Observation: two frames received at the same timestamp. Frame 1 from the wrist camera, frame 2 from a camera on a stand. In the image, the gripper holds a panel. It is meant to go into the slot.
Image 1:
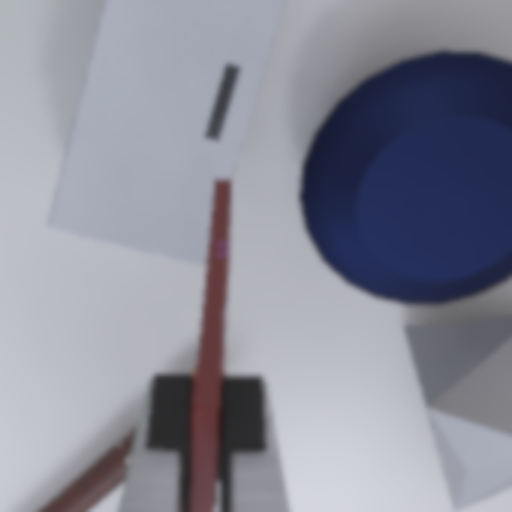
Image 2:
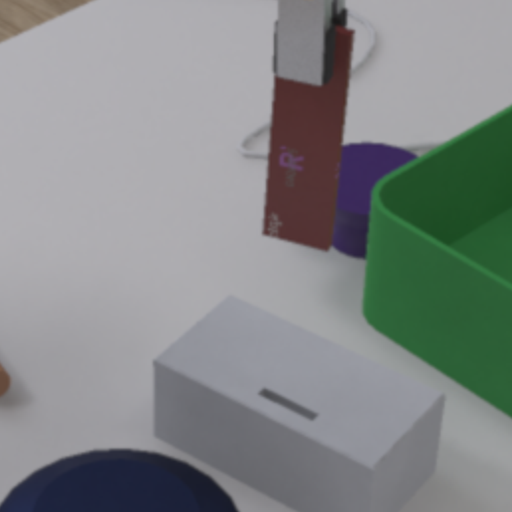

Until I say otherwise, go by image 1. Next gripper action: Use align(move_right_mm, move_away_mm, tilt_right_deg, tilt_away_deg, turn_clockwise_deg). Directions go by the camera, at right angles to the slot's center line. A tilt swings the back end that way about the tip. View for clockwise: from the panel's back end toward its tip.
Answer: align(0.1, -0.2, 2, 1, 14)
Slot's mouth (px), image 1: [222, 102]
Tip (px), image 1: [222, 226]
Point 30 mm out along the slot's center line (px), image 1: [222, 149]
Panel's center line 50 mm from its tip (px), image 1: [211, 367]
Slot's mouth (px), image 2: [288, 404]
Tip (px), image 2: [296, 240]
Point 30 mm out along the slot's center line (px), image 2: [291, 335]
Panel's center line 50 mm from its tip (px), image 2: [309, 101]
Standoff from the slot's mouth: 68 mm
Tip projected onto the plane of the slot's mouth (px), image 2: [287, 403]
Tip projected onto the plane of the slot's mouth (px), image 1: [222, 103]
